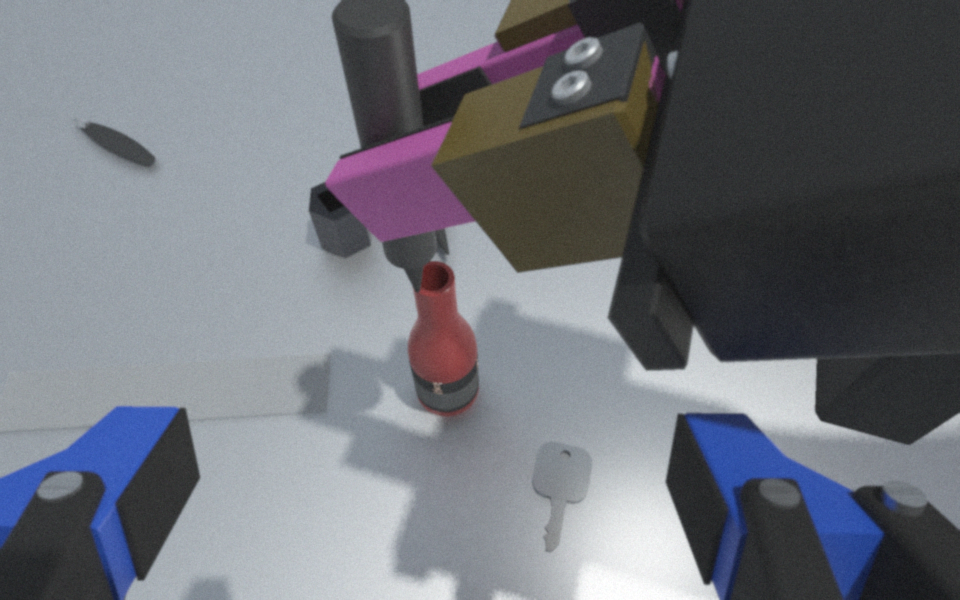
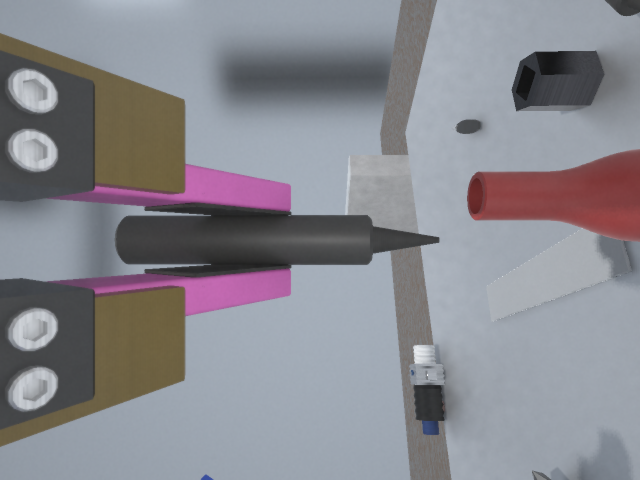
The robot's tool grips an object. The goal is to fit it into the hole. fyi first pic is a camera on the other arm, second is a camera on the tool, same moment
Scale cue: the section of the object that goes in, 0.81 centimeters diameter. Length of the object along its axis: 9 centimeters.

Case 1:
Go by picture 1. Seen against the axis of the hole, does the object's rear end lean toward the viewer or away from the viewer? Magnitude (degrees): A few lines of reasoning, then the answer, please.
If it were straight, the object would be seen about 35° from end-on
It's seen about 35° from end-on
Its rear end leans 35 - 35 = 0°
Answer: 0°

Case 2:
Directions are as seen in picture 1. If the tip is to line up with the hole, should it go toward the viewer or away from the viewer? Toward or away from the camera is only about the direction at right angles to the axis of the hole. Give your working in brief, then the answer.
Picture 1: tip at [417, 290], hole at [432, 277]
Picture 2: tip at [438, 239], hole at [475, 196]
Let g be the gap along the axis, d the offset away from picture 1's camera, and s the offset to the right in picture 1
s ≈ -5.2 mm
In picture 1 it looks -3.1 mm out along the axis: 0.58 g + 0.81 d + 0.02 s = -3.1
In picture 2 it looks 9.1 mm out along the axis: 0.93 g + 0.2 d - 0.3 s = 9.1
Solving: g = 10.5 mm, d = -11.2 mm
Answer: Away

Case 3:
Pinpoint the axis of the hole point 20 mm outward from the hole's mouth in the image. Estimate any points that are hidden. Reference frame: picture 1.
[427, 237]

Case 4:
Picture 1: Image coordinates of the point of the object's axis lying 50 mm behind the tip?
[396, 167]

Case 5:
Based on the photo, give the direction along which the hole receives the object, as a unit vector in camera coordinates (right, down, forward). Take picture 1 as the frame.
[0.02, 0.55, 0.83]

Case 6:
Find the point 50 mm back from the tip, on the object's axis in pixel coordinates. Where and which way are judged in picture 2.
[263, 239]

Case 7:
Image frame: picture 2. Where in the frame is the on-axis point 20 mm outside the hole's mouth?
[404, 196]

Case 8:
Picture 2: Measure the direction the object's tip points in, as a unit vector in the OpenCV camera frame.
[1.00, 0.00, -0.02]

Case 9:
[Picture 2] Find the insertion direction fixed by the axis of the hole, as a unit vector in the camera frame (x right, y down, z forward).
[1.00, 0.00, -0.03]

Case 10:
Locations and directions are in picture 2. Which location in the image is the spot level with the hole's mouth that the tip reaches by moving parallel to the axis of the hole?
[476, 239]

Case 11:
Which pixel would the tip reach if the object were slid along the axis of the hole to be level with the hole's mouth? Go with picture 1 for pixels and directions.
[420, 309]
